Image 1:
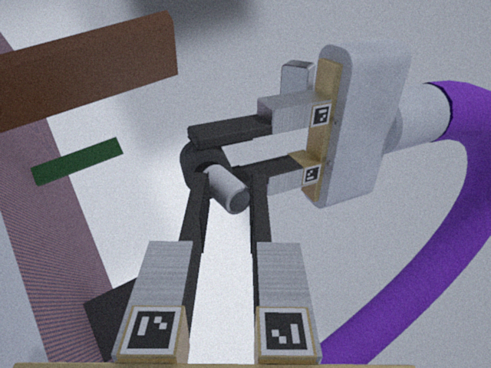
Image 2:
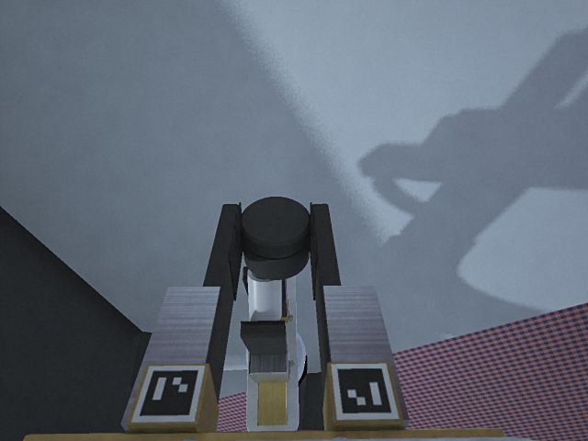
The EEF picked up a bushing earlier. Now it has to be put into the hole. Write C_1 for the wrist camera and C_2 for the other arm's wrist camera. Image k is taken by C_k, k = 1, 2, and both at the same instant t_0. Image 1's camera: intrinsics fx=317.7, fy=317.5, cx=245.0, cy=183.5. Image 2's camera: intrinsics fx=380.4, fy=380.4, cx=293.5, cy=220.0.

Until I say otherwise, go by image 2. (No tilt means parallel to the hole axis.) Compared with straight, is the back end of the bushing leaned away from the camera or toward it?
Toward the camera
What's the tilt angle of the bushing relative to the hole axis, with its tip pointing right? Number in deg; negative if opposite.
2
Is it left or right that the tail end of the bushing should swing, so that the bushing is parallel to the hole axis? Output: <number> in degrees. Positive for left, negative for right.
-2
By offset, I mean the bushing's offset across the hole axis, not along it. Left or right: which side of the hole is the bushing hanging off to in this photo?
left
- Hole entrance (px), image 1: [208, 175]
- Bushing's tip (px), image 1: [213, 178]
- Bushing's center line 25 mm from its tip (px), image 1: [236, 198]
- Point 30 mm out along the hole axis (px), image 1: [219, 202]
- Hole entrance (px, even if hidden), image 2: [276, 253]
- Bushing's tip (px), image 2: [264, 272]
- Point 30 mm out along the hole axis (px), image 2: [277, 290]
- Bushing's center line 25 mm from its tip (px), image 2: [265, 311]
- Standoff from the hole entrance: 13.7 mm
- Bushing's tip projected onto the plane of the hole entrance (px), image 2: [263, 254]
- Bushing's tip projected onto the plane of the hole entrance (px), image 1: [208, 166]
